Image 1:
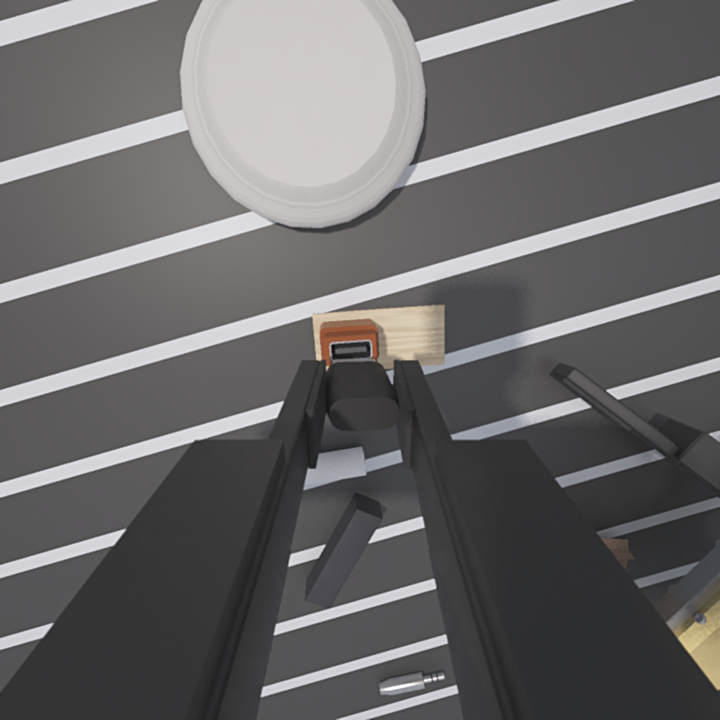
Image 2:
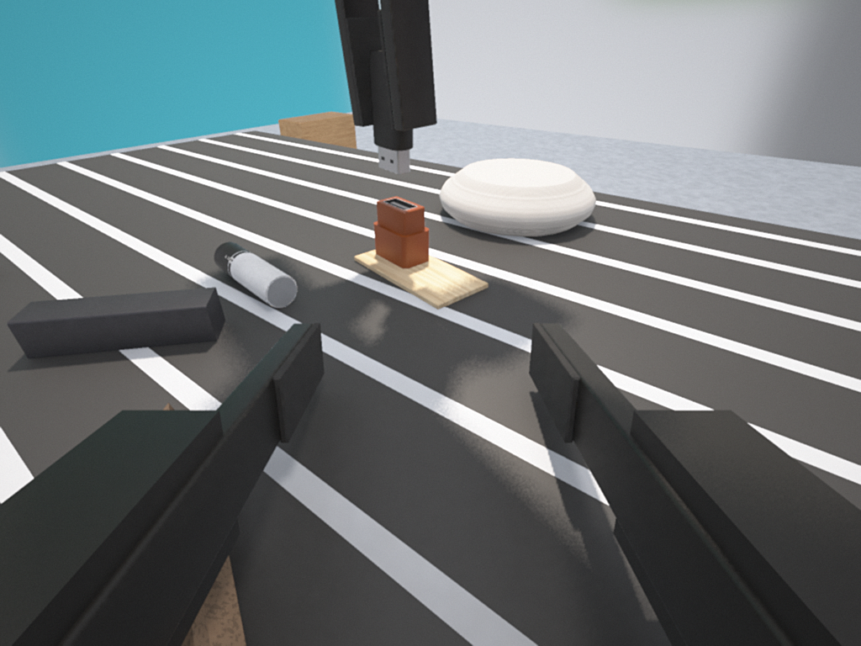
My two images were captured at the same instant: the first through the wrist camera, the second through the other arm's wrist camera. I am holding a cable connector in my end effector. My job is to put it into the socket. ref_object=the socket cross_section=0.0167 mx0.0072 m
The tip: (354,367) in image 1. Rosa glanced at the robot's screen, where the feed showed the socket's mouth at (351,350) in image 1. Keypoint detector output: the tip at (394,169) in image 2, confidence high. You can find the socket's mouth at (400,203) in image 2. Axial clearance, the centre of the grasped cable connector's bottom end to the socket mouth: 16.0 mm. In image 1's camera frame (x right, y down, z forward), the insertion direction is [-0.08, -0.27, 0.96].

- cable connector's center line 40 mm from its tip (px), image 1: (362,407)
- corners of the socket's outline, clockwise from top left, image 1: (330,343), (370,340), (371,357), (331,360)
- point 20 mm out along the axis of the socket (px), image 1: (354,363)
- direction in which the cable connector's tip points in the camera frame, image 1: [-0.08, -0.27, 0.96]
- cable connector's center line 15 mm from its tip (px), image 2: (392,133)
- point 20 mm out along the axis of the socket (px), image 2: (398,159)
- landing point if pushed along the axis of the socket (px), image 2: (395,205)
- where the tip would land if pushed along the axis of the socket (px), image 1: (351,356)
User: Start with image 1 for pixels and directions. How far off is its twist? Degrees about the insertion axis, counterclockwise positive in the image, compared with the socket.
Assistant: -3
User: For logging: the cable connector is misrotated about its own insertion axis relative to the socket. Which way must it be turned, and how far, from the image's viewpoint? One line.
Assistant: counterclockwise 3 degrees
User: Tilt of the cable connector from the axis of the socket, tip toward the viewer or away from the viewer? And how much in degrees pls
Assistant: 0 degrees
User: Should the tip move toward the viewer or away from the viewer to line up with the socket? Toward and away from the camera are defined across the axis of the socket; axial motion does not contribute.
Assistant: toward
